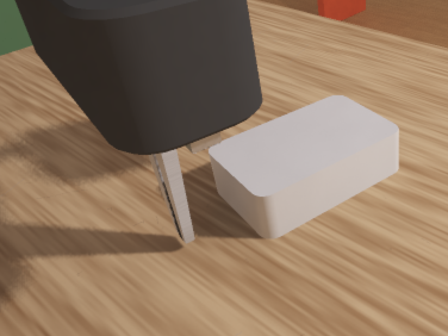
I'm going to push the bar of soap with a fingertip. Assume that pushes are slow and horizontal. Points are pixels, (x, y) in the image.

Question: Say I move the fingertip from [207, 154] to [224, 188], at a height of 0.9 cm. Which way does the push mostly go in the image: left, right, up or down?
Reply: down

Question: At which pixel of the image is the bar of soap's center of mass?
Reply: [307, 158]

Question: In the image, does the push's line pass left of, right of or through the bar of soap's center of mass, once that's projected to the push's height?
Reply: Left of it

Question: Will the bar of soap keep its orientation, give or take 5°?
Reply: No.
